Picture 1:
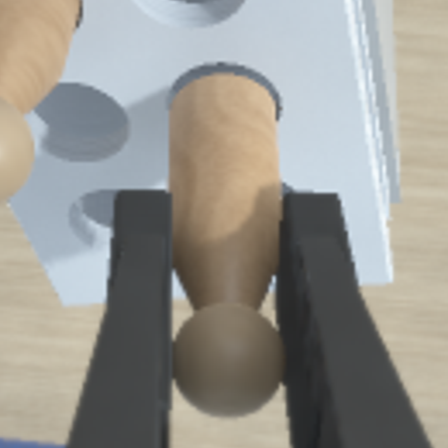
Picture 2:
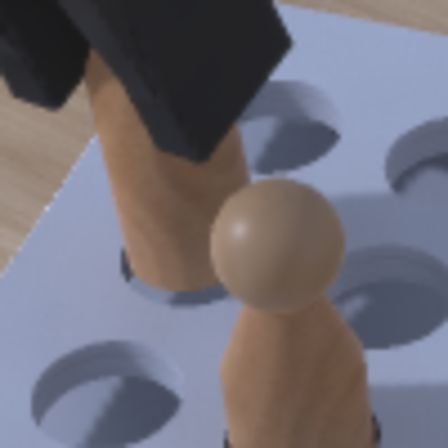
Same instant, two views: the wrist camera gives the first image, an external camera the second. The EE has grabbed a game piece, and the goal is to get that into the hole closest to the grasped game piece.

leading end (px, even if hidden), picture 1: [222, 111]
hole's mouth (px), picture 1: [224, 106]
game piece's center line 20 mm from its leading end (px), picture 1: [224, 219]
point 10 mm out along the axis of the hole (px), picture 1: [218, 158]
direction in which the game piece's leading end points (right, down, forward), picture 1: [0.01, -0.76, 0.64]
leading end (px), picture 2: [196, 249]
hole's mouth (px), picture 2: [193, 255]
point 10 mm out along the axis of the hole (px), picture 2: [183, 186]
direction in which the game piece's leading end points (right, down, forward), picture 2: [0.13, 0.83, 0.55]
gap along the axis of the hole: 1 mm
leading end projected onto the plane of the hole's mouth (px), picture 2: [196, 253]
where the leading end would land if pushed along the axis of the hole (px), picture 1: [222, 108]
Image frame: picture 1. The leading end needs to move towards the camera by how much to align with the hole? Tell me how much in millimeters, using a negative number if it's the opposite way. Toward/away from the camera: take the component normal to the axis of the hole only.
0
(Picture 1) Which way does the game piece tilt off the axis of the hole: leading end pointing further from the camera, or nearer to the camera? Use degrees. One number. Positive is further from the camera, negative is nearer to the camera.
1
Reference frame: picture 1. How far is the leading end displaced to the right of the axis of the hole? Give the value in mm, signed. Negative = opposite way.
0
